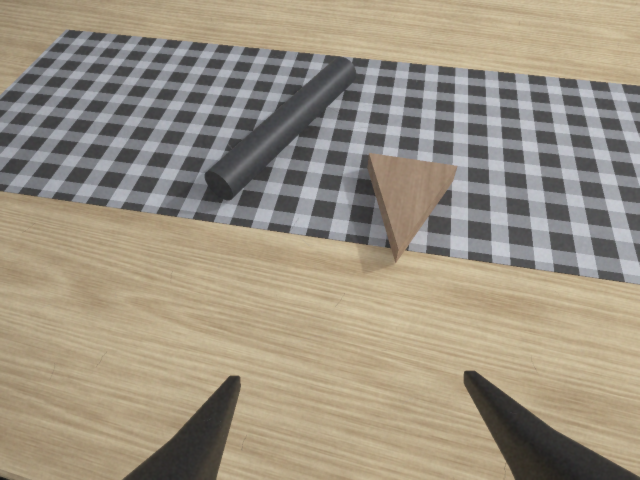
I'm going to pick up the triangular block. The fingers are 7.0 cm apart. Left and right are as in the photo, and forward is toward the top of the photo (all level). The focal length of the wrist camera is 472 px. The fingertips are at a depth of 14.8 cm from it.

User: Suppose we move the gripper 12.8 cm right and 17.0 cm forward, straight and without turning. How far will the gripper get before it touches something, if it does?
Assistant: All the way

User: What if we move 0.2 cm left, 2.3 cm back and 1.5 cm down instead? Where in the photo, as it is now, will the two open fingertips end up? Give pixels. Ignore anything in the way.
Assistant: (232, 473) and (459, 468)

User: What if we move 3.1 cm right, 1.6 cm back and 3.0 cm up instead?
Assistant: (343, 400) and (631, 394)

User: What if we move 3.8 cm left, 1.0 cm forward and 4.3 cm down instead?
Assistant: (162, 397) and (338, 393)

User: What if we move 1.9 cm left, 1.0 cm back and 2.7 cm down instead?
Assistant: (194, 437) and (396, 433)

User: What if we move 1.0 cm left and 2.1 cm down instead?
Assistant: (219, 405) and (419, 400)

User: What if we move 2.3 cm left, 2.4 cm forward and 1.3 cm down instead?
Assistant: (189, 332) and (380, 328)

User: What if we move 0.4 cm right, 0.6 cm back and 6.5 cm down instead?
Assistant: (271, 453) and (440, 450)

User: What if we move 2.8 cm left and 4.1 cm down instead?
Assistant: (182, 422) and (365, 418)
